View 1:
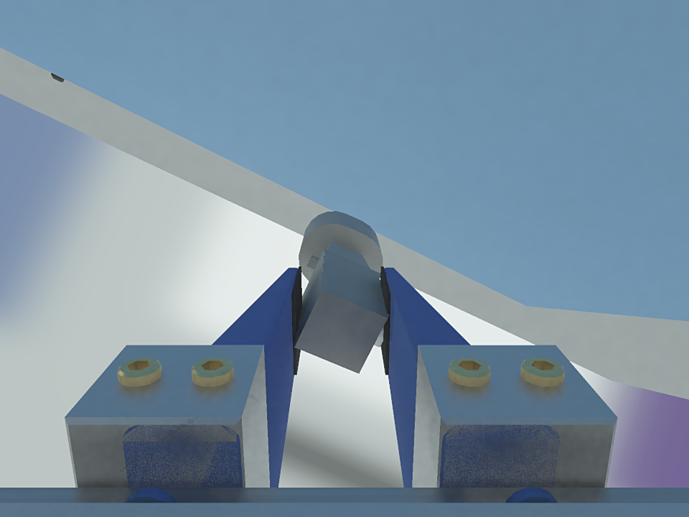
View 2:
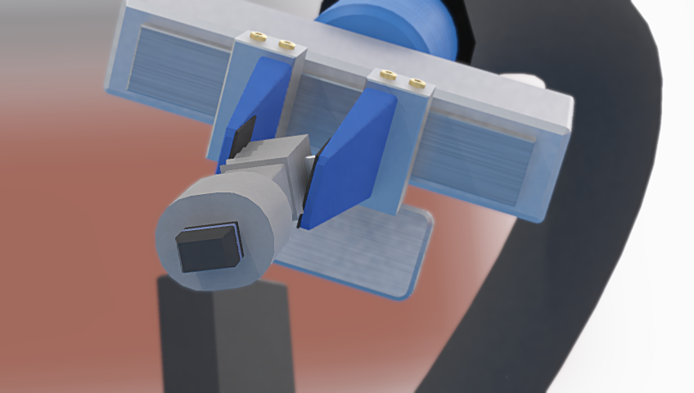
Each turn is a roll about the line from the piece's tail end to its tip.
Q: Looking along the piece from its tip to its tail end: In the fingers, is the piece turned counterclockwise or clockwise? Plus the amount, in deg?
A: counterclockwise, 24°
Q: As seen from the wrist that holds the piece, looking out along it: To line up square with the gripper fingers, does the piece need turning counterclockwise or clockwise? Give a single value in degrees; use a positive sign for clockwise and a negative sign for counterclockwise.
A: -24
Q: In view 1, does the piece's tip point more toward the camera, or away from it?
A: away
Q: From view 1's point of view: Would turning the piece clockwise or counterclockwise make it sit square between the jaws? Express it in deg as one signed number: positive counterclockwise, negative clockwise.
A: 24
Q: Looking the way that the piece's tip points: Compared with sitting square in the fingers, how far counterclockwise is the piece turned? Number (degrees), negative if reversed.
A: -24
